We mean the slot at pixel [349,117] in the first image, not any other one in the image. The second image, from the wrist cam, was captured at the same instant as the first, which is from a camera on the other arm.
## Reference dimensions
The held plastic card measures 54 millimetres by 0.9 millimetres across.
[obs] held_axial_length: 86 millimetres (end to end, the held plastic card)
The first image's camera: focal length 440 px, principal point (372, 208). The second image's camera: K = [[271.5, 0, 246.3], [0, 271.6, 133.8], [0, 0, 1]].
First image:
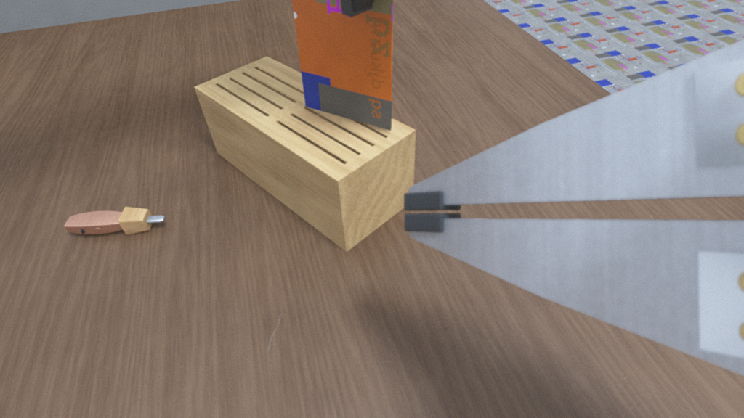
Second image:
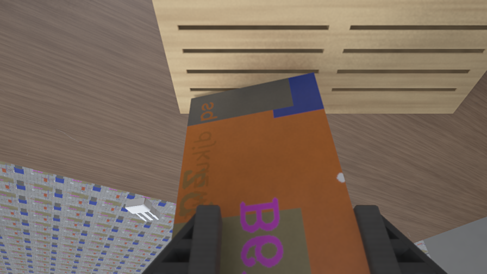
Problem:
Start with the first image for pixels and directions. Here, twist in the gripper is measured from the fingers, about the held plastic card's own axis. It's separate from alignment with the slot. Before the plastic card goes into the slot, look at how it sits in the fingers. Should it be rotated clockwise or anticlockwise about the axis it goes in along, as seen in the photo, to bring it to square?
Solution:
It should be rotated clockwise.

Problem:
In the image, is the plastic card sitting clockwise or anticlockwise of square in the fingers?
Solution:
anticlockwise

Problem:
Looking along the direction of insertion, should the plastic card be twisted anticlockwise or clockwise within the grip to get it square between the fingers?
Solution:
clockwise

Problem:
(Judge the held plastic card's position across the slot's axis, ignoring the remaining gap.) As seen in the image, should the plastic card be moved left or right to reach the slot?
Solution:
Right

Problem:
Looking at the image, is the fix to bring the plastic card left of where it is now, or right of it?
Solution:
The fix is to bring it right.

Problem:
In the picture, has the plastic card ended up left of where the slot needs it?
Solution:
Yes

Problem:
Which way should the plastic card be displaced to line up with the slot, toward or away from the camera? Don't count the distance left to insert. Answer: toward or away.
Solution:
away

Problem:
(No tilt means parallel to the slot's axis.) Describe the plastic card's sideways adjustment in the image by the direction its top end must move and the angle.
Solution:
Left, 1.5°

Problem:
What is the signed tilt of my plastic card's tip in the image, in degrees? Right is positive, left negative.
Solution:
-1.5°

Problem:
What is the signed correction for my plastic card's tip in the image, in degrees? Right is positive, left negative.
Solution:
1.5°

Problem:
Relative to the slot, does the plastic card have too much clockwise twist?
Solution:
No.

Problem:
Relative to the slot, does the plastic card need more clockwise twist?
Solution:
Yes.

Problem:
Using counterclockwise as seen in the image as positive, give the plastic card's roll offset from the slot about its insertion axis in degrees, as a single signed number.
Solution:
14.3

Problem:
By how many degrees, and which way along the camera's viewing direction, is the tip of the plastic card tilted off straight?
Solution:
3.5° toward the camera

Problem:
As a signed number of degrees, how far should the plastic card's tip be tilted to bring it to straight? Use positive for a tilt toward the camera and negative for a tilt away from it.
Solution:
-3.5°

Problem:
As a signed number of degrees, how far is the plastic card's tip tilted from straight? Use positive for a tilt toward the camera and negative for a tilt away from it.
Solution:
+3.5°
